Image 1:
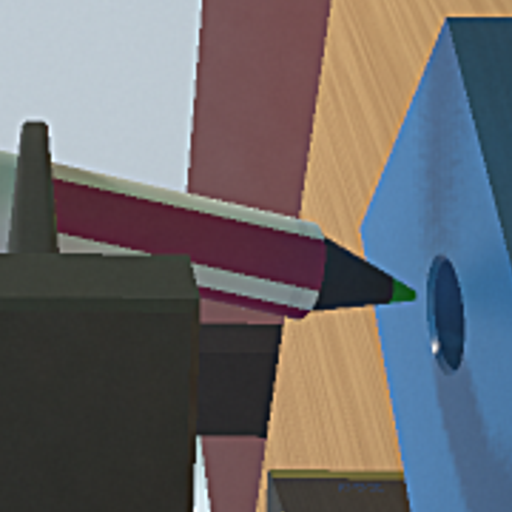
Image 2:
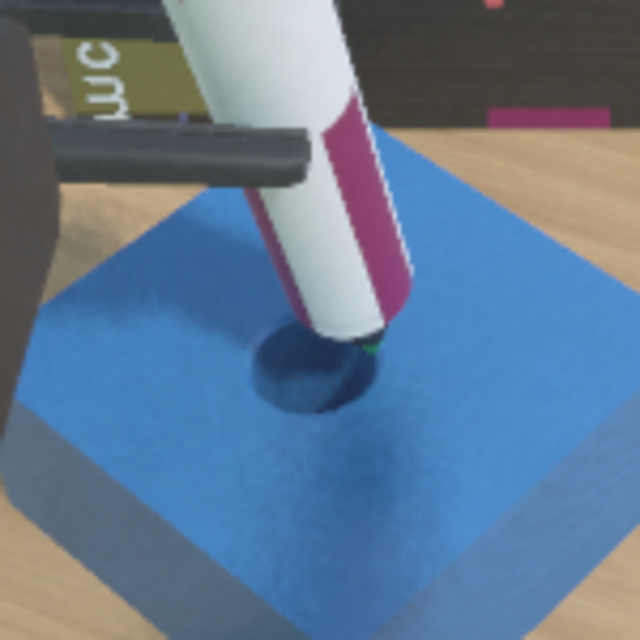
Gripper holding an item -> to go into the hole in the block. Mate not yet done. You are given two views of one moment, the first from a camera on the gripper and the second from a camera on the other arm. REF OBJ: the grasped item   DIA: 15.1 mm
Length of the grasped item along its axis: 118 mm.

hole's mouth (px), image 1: (444, 314)
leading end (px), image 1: (415, 295)
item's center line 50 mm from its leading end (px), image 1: (107, 225)
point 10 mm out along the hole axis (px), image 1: (377, 314)
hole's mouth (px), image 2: (313, 360)
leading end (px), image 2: (372, 347)
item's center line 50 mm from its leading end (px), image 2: (300, 143)
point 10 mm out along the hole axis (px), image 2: (307, 308)
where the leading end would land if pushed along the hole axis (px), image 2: (373, 358)
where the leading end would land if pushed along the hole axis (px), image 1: (428, 295)
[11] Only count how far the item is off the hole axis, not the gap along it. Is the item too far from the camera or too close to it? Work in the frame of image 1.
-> Too far from the camera, by 7.1 mm.
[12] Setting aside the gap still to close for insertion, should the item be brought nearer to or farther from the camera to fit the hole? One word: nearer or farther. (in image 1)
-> nearer
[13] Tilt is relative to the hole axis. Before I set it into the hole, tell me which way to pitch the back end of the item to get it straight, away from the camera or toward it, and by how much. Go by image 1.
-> Away from the camera by 10°
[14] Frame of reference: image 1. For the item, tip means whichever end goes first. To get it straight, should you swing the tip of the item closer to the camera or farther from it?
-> closer
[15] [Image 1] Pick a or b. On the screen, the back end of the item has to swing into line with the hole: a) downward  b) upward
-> a
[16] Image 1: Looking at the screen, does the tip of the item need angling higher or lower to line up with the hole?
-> Higher
